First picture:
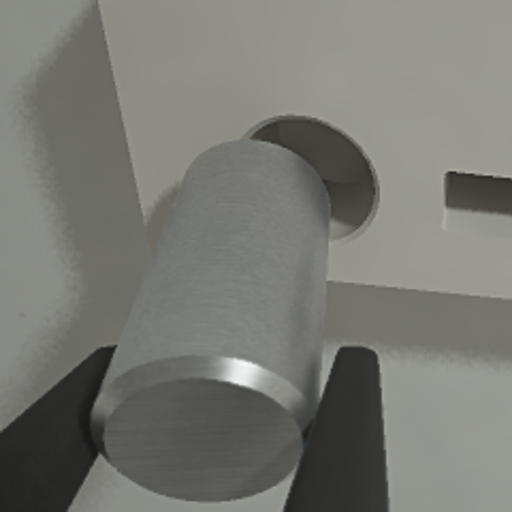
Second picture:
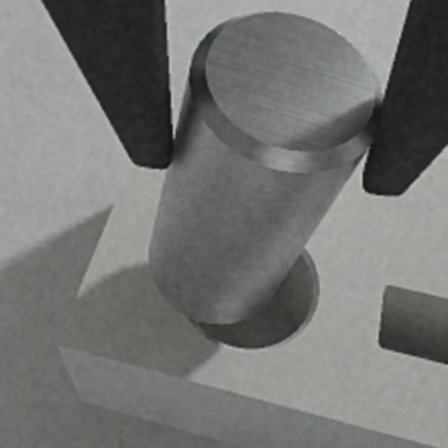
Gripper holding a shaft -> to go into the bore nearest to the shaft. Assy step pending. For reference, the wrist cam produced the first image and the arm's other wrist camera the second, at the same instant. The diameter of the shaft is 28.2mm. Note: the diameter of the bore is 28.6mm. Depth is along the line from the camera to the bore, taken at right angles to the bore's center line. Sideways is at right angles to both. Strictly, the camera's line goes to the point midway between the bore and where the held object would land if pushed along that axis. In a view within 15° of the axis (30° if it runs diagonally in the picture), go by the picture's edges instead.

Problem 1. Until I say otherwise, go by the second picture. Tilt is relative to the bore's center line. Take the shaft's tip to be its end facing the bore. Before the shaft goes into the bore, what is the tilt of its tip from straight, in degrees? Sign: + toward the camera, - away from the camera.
-4°
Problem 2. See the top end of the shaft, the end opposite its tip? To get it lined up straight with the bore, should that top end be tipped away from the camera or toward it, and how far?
Away from the camera, 4 degrees.
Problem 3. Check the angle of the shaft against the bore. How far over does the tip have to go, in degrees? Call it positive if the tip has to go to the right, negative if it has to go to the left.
+10°
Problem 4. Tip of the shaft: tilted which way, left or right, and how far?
10° to the left
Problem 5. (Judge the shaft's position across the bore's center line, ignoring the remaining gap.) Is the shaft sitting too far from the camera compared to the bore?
Yes
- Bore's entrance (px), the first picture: (306, 186)
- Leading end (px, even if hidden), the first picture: (258, 200)
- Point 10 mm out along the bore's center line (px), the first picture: (294, 208)
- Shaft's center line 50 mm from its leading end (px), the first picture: (222, 369)
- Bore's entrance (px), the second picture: (248, 282)
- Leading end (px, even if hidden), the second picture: (213, 260)
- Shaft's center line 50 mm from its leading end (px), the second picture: (267, 133)
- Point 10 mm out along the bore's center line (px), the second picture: (250, 260)
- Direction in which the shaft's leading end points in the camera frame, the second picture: [-0.17, 0.58, 0.79]
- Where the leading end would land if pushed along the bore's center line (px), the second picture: (213, 276)
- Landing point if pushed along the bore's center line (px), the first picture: (268, 184)
